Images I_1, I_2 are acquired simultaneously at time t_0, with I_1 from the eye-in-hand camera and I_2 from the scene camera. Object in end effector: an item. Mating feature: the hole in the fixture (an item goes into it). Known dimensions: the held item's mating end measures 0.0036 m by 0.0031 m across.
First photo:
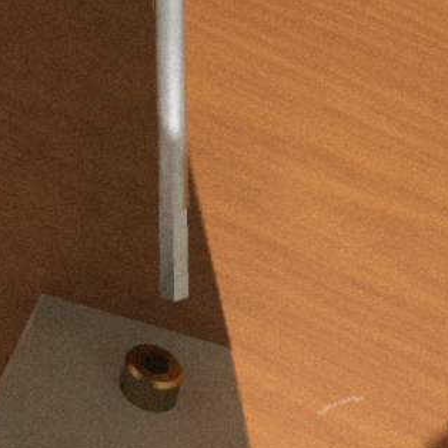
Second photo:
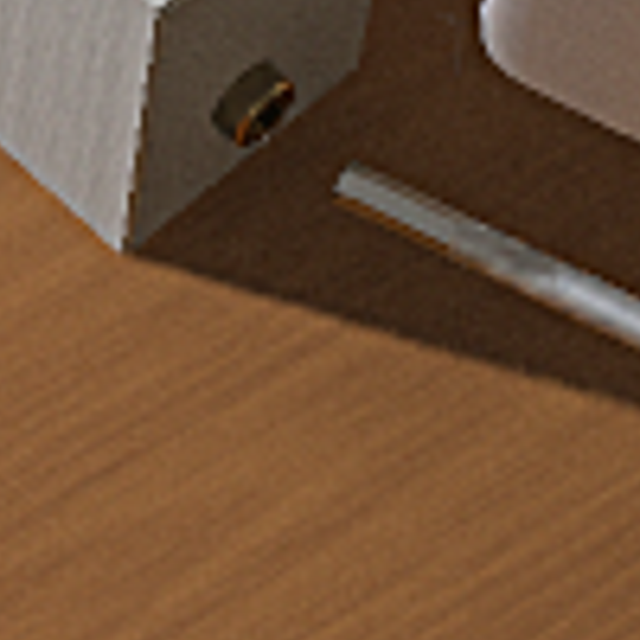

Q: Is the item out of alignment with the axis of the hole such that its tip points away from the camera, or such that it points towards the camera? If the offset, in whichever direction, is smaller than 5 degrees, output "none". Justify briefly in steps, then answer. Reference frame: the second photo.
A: If it were straight, the item would be seen about 73° from end-on
It's seen about 80° from end-on
Its rear end leans 80 - 73 = 7° away from the camera, so its tip points towards the camera
=> towards
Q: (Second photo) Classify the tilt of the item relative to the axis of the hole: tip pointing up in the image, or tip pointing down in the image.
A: down
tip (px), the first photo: (174, 294)
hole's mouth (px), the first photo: (155, 362)
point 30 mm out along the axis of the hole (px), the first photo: (226, 104)
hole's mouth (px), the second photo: (268, 117)
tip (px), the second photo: (341, 180)
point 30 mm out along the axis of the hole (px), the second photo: (548, 362)
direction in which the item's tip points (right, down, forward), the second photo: [-0.85, -0.42, 0.30]
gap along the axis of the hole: 7.9 mm
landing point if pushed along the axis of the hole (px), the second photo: (268, 116)
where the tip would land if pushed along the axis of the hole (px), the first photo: (155, 362)
